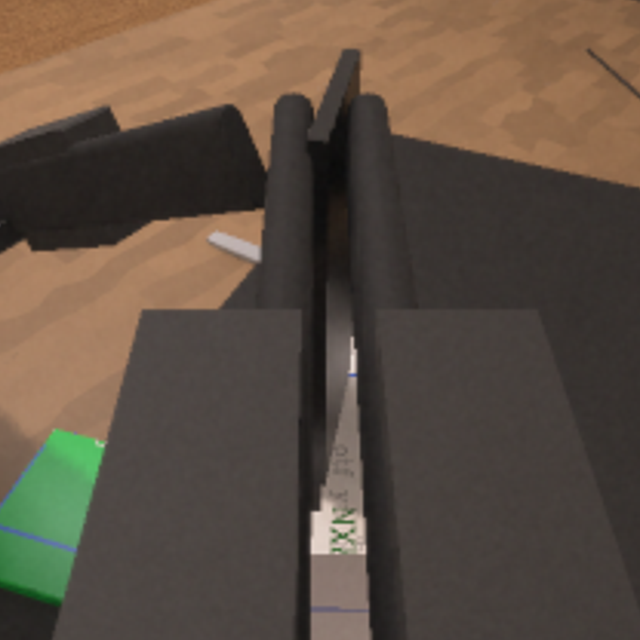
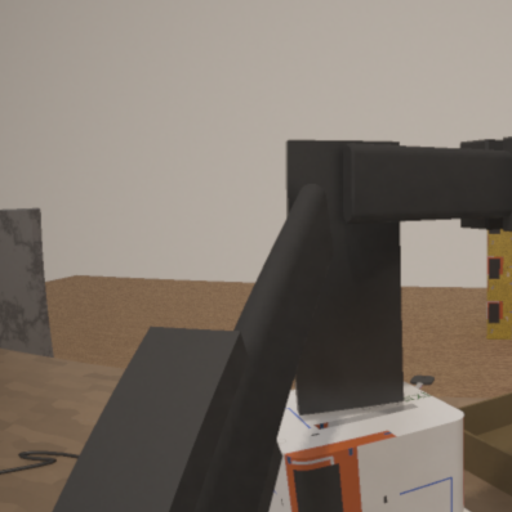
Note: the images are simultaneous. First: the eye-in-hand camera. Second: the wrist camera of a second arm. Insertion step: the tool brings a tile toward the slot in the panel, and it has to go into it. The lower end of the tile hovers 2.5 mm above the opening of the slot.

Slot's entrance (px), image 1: (312, 440)
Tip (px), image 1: (331, 420)
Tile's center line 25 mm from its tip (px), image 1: (332, 340)
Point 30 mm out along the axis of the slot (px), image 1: (312, 343)
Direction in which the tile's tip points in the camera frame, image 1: [0.00, 0.84, 0.54]
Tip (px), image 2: (351, 407)
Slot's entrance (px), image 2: (367, 416)
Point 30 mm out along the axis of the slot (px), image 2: (363, 325)
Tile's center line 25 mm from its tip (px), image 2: (347, 332)
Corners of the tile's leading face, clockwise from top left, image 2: (297, 412), (400, 398), (404, 401), (299, 416)
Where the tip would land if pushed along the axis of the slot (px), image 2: (351, 414)
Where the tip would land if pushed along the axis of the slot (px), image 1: (331, 427)

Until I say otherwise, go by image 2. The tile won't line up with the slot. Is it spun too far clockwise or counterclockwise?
It's spun 10° too far clockwise.

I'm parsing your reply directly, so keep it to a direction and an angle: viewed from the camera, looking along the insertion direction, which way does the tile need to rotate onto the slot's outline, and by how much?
counterclockwise 10°

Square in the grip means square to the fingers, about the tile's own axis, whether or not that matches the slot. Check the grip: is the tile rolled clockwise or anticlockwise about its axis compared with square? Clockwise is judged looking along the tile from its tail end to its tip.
Clockwise
